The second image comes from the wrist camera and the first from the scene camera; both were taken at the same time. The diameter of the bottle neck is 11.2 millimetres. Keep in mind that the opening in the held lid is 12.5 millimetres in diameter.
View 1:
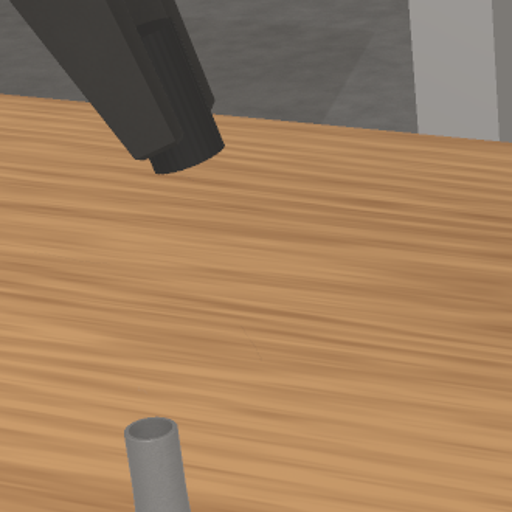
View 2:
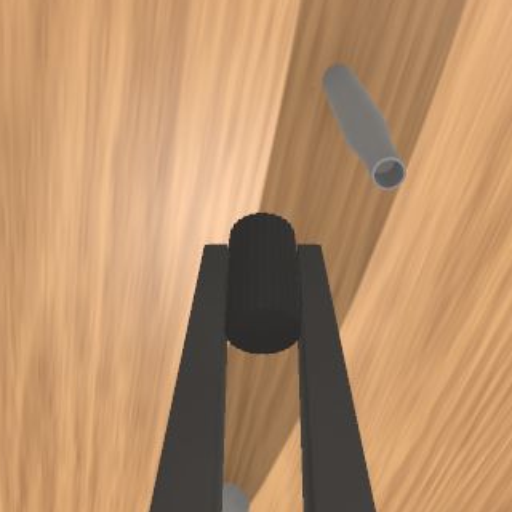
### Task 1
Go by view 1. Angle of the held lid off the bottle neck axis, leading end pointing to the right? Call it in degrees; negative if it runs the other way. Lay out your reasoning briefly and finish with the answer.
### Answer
Leading end at [189, 158]
10 mm back along its center line: [171, 115]
If it were straight, that would be at [183, 113]
The difference has a component of 12.1 px to the left
At about 4.75 px/mm, that's 12.1 / 4.75 = 2.5 mm
Its rear end leans asin(2.5 / 10) = 14° that way, so its leading end points to the right
Answer: 14
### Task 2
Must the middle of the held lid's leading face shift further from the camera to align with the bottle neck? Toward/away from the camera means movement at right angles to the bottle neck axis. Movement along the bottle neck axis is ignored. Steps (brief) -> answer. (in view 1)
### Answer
View 1: leading end at [189, 158], bottle neck at [150, 428]
View 2: leading end at [262, 237], bottle neck at [389, 174]
Let g be the gap along the axis, d the offset away from view 1's camera, and s the offset to the right in view 1
s ≈ 15.9 mm
In view 1 it looks 56.3 mm out along the axis: 0.9 g + 0.44 d - 0.01 s = 56.3
In view 2 it looks -33.2 mm across the axis (right is positive): -0.98 d + 0.18 s = -33.2
Solving: g = 44.7 mm, d = 36.8 mm
Answer: No
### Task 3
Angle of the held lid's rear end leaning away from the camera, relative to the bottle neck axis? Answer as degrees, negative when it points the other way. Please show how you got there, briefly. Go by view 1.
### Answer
Leading end at [189, 158]
10 mm back along its center line: [171, 115]
If it were straight, that would be at [183, 113]
The difference has a component of 1.4 px further from the camera
At about 1.46 px/mm, that's 1.4 / 1.46 = 1.0 mm
Its rear end leans asin(1.0 / 10) = 6° that way, so its leading end points nearer to the camera
Answer: 6
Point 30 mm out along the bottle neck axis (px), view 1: [130, 296]
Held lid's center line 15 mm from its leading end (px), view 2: [262, 283]
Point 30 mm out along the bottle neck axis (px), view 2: [411, 214]
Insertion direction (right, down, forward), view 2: [0.00, -0.51, 0.86]
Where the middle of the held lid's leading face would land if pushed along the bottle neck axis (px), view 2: [262, 171]
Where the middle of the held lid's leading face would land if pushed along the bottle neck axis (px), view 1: [214, 347]
